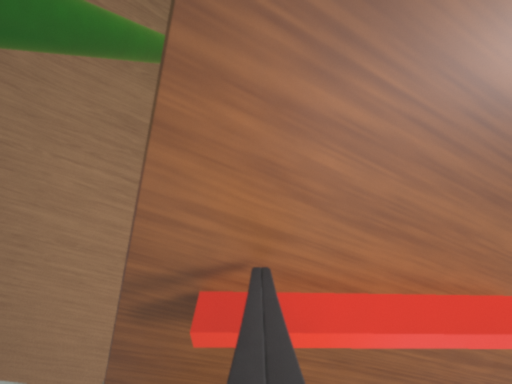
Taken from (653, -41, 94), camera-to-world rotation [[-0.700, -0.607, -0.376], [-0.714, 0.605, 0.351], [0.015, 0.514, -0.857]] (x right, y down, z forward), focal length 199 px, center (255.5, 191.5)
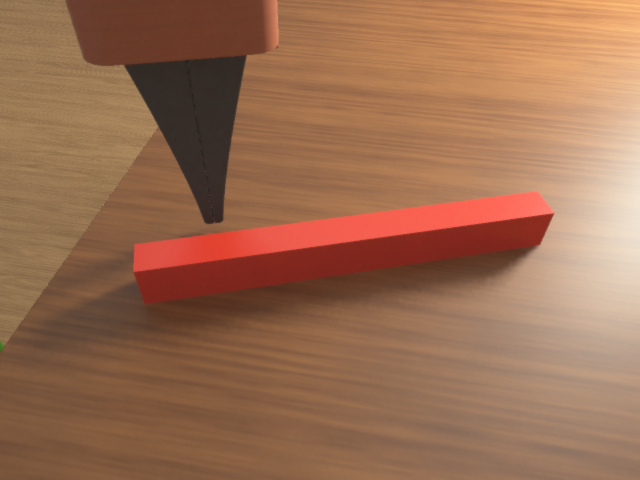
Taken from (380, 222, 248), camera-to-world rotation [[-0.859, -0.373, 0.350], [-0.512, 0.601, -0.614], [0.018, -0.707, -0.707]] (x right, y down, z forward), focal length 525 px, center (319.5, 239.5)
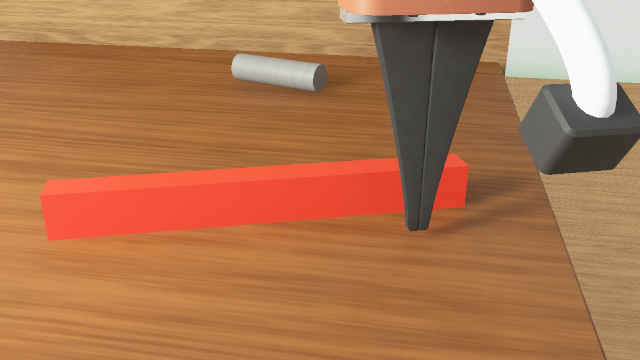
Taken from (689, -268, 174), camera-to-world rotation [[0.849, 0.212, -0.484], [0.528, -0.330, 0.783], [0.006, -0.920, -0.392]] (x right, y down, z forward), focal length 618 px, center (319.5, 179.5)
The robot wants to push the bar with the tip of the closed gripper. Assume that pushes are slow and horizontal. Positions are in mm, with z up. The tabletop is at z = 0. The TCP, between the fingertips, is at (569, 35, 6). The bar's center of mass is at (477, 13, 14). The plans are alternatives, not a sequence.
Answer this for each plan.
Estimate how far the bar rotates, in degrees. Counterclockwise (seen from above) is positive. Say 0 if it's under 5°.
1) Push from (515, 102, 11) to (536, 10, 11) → -24
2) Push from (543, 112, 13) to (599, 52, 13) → -23
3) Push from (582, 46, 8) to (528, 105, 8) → 17
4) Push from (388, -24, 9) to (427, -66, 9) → 14
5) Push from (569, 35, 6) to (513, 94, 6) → 19
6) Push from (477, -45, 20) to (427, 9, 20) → -19
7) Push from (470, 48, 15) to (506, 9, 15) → -16
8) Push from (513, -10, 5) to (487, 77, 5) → 21
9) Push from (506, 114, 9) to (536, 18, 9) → -21
